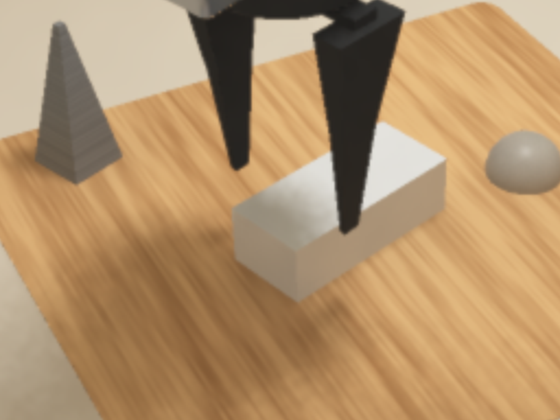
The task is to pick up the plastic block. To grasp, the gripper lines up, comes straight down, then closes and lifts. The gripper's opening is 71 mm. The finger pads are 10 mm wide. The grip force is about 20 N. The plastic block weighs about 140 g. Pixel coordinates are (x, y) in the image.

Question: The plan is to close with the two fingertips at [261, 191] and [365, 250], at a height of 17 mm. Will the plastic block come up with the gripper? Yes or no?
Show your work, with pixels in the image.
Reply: Way in: clear.
The fingers overlap it by 15 mm from their tips.
Width at the pads: 47 mm
Once gripped, the pads press on it about 5° from head-on.
Weight: about 140 g
Center of mass: [341, 208], 18 mm horizontally from the middle of where it's gripped
The pads can hold that.
Answer: Yes
